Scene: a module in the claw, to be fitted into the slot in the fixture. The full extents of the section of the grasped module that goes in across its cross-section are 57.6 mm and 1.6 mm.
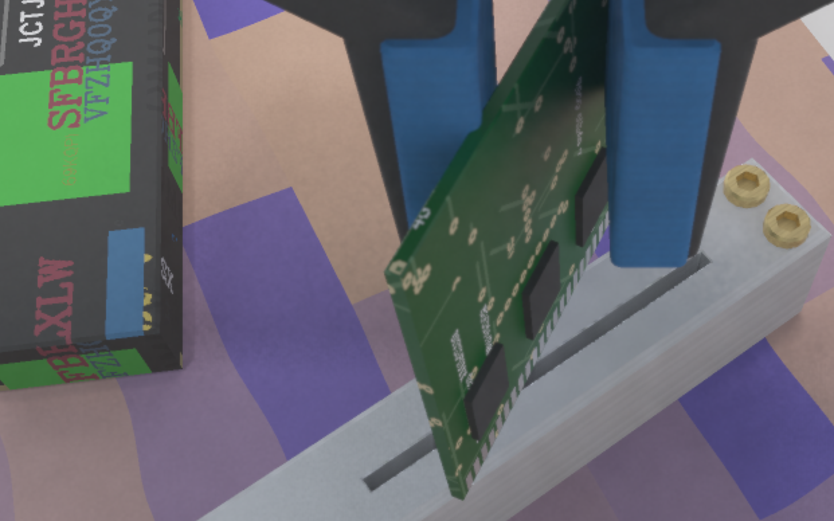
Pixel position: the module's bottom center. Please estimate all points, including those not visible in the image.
(559, 306)

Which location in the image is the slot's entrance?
(544, 364)

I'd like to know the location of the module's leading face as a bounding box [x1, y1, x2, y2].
[454, 143, 649, 495]

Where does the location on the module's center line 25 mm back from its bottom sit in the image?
(554, 190)

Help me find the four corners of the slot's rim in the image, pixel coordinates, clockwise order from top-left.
(364, 477), (699, 251), (709, 262), (373, 489)

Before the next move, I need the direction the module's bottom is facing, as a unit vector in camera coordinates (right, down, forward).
[0.03, 0.43, 0.90]

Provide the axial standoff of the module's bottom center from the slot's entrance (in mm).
12

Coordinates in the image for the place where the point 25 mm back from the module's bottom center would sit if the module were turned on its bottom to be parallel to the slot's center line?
(561, 190)

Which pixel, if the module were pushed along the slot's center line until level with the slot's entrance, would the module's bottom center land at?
(558, 350)

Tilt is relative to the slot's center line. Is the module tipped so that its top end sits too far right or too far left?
left

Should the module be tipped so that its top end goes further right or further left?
right

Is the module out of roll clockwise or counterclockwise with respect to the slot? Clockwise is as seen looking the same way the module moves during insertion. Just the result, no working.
counterclockwise

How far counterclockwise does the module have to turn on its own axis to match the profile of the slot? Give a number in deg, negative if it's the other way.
-28

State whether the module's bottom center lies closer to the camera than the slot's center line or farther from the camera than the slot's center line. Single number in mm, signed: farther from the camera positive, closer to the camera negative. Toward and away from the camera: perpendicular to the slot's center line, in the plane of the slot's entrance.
2

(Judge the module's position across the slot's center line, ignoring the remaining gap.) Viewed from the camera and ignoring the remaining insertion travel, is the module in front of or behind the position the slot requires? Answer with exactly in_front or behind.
behind

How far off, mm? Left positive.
-2 mm

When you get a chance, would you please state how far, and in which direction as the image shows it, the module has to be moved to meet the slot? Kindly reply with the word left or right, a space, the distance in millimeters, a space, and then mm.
left 2 mm

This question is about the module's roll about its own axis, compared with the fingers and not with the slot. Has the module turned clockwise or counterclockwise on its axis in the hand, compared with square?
clockwise
